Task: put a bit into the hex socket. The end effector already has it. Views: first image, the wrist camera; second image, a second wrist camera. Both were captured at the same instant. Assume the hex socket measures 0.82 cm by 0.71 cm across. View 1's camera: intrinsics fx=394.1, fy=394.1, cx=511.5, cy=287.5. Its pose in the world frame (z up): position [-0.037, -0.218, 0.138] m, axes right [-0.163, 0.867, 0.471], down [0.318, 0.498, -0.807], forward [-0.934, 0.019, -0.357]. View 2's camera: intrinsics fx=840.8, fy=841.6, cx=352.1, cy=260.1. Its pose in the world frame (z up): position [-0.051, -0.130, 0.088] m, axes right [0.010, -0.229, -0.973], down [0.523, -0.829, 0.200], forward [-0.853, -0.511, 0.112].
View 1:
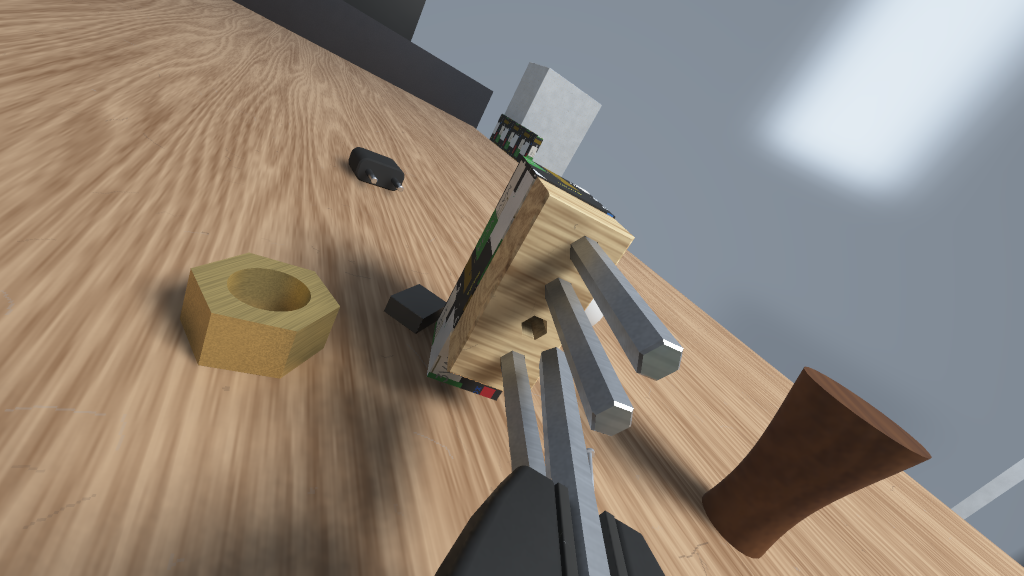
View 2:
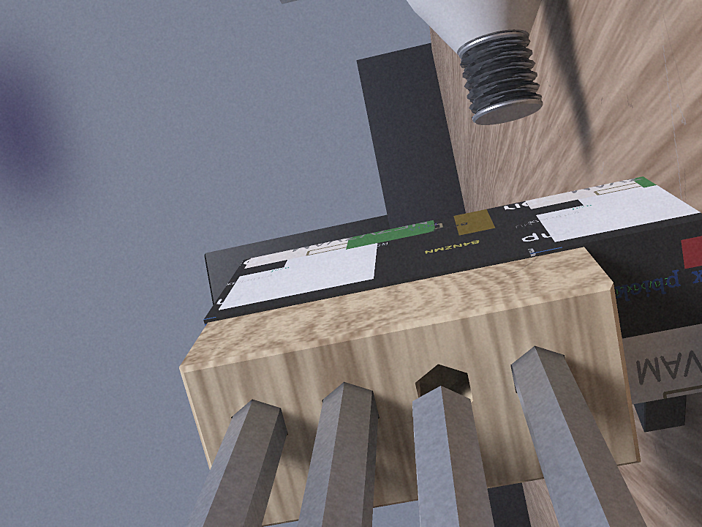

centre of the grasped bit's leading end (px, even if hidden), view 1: (553, 359)
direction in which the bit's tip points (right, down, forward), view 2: [0.03, -0.39, 0.92]
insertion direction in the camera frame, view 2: [0.05, -0.27, 0.96]
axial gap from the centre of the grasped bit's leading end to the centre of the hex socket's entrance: 12.8 mm
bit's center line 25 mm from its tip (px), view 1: (562, 430)
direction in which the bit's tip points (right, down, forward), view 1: [0.03, -0.39, 0.92]

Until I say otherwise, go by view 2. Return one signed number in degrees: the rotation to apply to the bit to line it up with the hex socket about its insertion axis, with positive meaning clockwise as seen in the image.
-9

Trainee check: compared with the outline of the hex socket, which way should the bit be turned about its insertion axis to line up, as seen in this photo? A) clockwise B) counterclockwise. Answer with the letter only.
B

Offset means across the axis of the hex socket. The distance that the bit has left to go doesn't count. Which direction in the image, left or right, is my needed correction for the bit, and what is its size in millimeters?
Right, 0.6 mm

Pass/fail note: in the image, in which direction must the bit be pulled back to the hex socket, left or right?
Right
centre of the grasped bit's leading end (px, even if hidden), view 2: (441, 412)
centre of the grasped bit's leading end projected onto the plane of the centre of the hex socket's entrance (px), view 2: (436, 369)
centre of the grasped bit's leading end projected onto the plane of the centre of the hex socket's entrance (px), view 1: (545, 331)
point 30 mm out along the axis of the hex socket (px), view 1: (553, 403)

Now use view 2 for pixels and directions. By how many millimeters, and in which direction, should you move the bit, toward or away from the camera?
3.3 mm away from the camera
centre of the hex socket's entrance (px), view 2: (444, 391)

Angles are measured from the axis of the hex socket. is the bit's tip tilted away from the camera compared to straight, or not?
no
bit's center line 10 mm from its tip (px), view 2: (447, 463)
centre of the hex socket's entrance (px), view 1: (534, 328)
